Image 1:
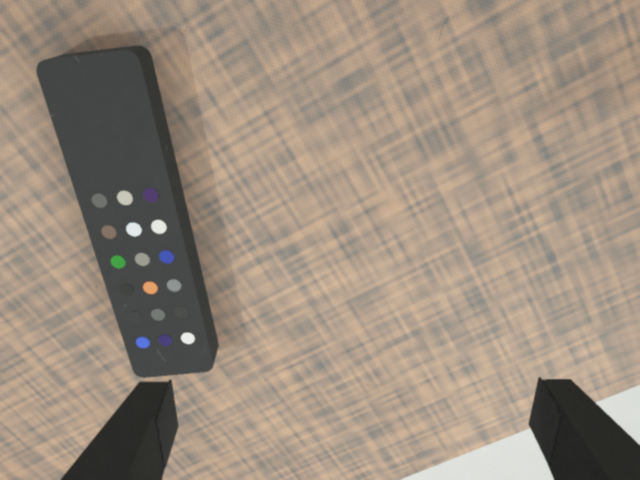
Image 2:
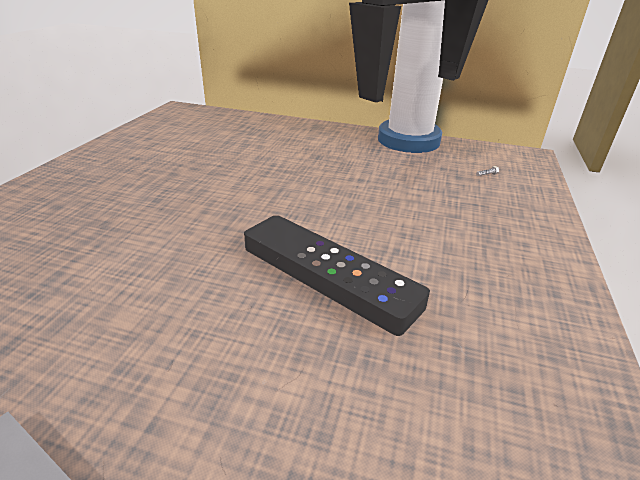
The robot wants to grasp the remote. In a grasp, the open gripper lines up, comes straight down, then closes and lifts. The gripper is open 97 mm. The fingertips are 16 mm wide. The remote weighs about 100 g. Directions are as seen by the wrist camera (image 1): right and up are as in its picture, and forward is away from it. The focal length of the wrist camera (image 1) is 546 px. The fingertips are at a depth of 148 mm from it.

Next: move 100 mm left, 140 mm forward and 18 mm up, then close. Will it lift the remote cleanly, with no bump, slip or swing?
Yes.

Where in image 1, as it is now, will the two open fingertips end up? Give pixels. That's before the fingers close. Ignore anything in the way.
[55, 290] and [239, 289]

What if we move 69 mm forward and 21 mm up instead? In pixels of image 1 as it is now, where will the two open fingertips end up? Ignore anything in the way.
[221, 297] and [465, 296]

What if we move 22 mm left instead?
[95, 403] and [453, 400]
